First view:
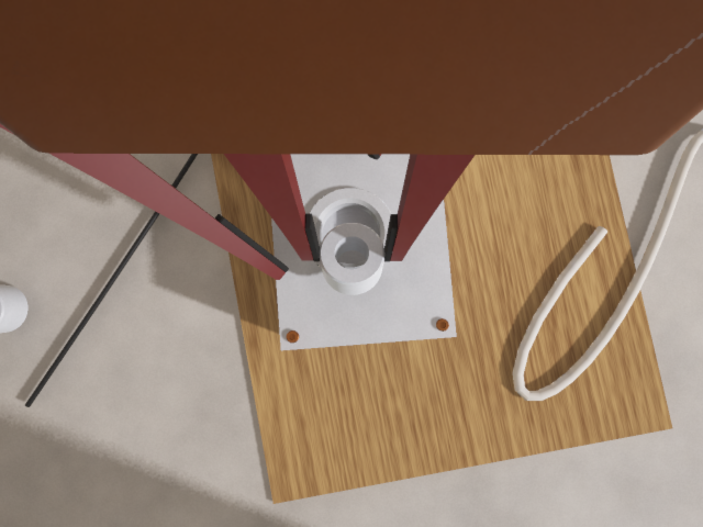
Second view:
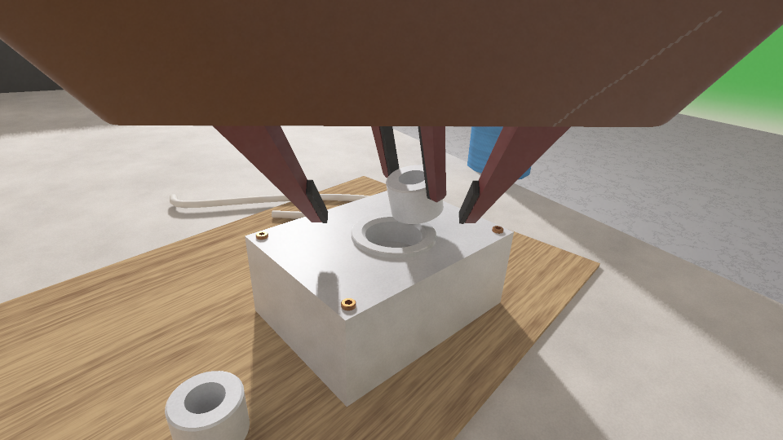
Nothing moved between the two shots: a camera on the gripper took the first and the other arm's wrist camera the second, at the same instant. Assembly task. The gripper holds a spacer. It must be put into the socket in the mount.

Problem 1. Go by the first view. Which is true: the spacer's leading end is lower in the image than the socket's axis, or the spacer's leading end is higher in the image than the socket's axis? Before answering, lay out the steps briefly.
Lower end at [352, 265], socket at [350, 232]
Gap along the axis ≈ 7.1 mm
Pushed straight in, it lands at [352, 266]
Its miss has a component of 33.9 px toward the bottom of the picture
Scale that way ≈ 2.36 px/mm
Offset = 33.9 / 2.36 = 14.4 mm
So: Lower
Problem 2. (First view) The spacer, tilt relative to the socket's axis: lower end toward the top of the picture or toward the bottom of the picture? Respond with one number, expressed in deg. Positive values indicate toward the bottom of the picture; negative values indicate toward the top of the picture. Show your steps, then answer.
Lower end at [352, 265]
10 mm back along its center line: [352, 258]
If it were straight, that would be at [351, 264]
The difference has a component of 5.9 px toward the top of the picture
At about 2.59 px/mm, that's 5.9 / 2.59 = 2.3 mm
Its top leans asin(2.3 / 10) = 13° that way, so its lower end points toward the bottom of the picture
So: 13
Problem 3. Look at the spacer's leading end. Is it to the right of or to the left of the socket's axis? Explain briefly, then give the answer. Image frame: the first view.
Lower end at [352, 265], socket at [350, 232]
Gap along the axis ≈ 7.1 mm
Pushed straight in, it lands at [352, 266]
Its miss has a component of 2.6 px to the right
Scale that way ≈ 2.37 px/mm
Offset = 2.6 / 2.37 = 1.1 mm
So: Right
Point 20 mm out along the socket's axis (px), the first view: [348, 226]
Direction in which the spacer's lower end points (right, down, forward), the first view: [0.01, 0.29, 0.96]
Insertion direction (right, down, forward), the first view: [0.02, 0.06, 1.00]
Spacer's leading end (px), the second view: [417, 208]
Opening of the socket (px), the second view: [393, 231]
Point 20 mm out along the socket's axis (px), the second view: [395, 190]
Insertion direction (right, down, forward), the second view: [-0.04, 0.89, 0.46]
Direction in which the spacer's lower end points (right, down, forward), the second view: [0.15, 0.81, 0.57]
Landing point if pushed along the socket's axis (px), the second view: [416, 222]
